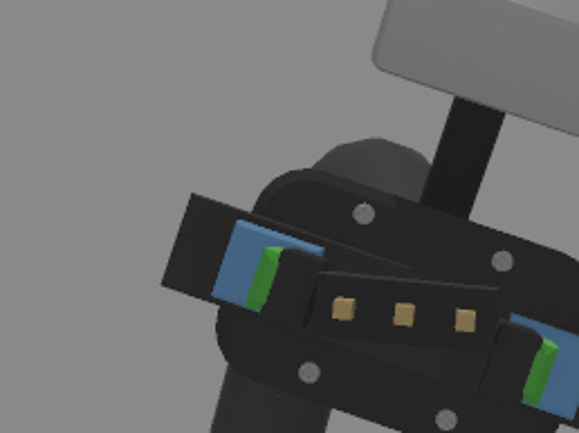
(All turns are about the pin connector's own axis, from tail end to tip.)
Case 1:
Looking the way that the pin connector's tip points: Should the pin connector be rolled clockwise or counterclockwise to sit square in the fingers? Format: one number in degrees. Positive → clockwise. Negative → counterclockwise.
-13
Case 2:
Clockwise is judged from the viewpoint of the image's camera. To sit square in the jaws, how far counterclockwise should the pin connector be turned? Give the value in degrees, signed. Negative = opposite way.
-13
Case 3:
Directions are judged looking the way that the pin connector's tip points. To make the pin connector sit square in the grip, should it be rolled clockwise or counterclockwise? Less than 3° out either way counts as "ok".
Counterclockwise
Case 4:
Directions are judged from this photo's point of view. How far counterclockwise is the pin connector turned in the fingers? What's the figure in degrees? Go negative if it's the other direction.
13
